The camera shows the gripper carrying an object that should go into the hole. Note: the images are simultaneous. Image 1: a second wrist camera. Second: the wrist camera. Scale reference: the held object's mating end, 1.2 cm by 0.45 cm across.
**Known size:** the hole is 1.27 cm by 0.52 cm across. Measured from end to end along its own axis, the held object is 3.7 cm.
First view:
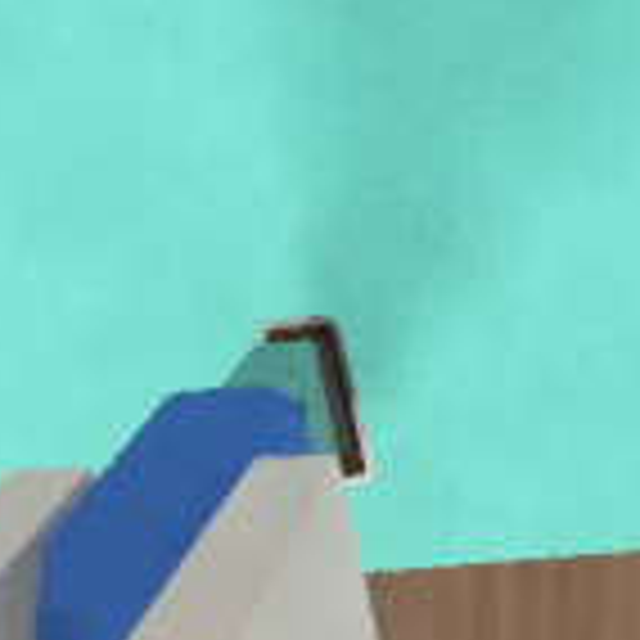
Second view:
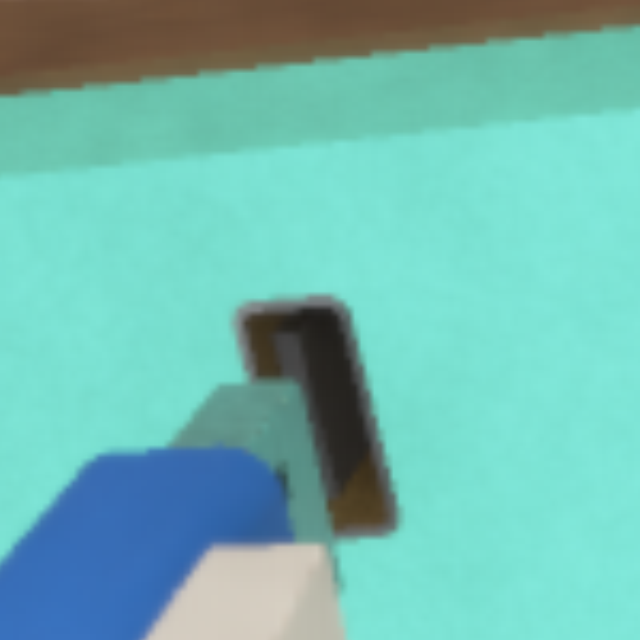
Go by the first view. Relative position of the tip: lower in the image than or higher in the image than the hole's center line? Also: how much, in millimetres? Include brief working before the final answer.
Tip at (300, 417), hole at (316, 403)
Gap along the axis ≈ 5.5 mm
Pushed straight in, it lands at (321, 386)
Its miss has a component of 16.8 px toward the top of the picture
Scale that way ≈ 12.14 px/mm
Offset = 16.8 / 12.14 = 1.4 mm
=> 1.4 mm higher
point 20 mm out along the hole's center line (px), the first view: (234, 525)
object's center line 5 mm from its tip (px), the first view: (280, 446)
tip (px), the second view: (282, 488)
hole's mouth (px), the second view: (317, 421)
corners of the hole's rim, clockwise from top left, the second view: (241, 313), (337, 304), (391, 525), (299, 533)
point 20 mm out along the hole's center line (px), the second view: (199, 590)
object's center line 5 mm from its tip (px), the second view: (252, 530)
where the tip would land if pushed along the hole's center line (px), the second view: (311, 445)
